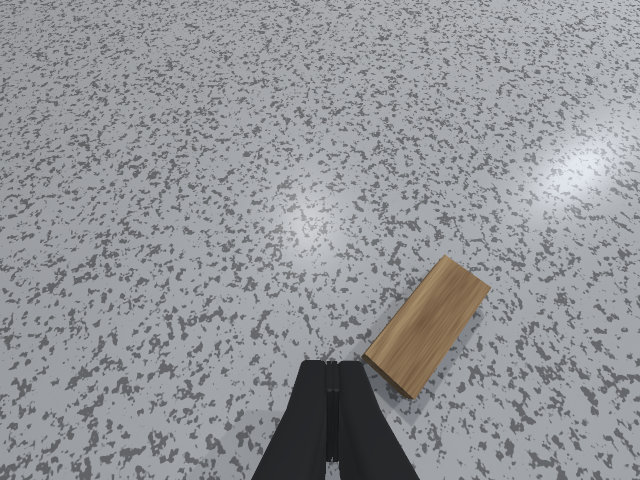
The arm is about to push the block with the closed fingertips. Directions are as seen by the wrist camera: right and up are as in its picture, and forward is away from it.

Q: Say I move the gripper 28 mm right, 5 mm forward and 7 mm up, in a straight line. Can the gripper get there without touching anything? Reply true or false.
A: false

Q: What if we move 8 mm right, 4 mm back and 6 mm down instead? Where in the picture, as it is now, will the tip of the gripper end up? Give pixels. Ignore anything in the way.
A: (355, 412)
